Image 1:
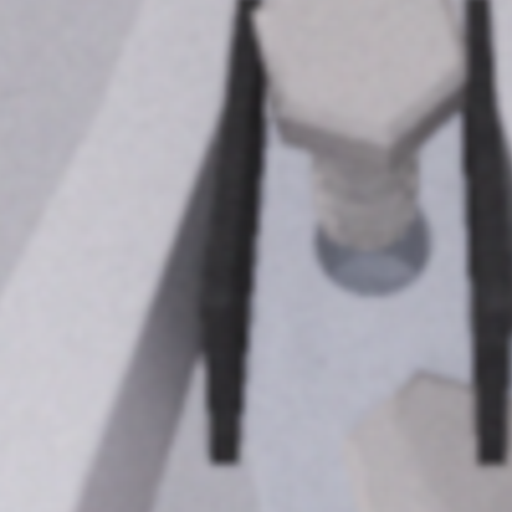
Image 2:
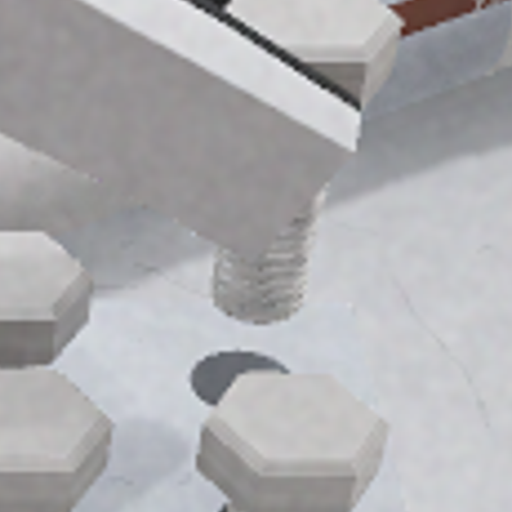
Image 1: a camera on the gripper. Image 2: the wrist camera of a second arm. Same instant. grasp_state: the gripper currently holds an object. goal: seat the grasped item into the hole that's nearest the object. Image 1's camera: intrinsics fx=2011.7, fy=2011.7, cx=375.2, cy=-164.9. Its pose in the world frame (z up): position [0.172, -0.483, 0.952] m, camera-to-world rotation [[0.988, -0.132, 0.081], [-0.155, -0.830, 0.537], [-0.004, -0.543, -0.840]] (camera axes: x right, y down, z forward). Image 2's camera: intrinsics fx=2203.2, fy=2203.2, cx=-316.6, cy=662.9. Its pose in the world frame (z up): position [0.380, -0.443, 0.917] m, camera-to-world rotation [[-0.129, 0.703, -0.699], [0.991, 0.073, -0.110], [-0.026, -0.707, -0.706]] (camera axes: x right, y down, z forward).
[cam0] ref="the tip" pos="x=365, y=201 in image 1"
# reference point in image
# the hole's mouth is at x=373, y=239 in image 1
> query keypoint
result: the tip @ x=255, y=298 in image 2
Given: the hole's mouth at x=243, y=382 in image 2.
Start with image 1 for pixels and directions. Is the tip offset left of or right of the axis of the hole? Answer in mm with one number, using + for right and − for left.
-0.7
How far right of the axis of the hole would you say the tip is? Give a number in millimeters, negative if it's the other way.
-0.7
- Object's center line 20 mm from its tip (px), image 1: x=363, y=109
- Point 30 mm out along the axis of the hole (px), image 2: x=289, y=142
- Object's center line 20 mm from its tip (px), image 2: x=286, y=133
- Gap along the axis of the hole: 10.6 mm
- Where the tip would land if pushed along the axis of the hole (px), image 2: x=240, y=378
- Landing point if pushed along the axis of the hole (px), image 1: x=366, y=243
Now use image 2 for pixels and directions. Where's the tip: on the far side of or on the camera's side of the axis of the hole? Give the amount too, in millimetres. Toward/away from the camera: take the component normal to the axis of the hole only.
0.7 mm to the far side
